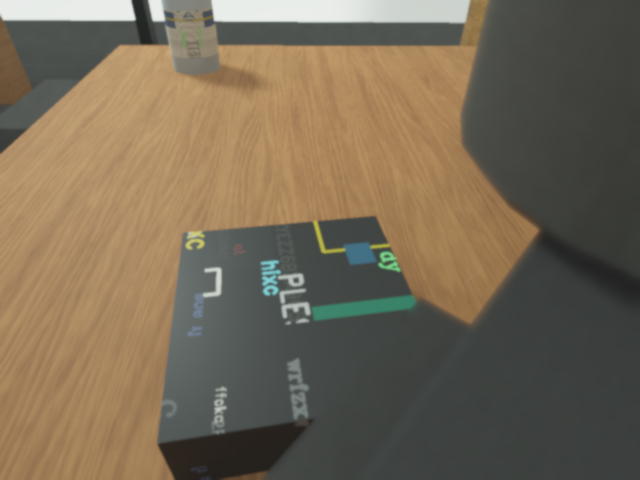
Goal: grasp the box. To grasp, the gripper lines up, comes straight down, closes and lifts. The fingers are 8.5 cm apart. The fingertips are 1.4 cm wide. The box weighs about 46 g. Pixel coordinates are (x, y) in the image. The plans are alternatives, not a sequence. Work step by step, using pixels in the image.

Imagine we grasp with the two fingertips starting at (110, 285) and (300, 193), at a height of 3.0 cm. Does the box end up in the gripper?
Way in: clear.
Between the pads: nothing. They close 0.3 cm short of it.
Answer: No.

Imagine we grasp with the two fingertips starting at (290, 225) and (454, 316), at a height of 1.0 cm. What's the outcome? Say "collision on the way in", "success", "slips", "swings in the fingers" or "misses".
Way in: clear.
The fingers overlap it by 1.7 cm from their tips.
They meet a corner or a slope.
That's too steep for friction to hold.
Answer: slips
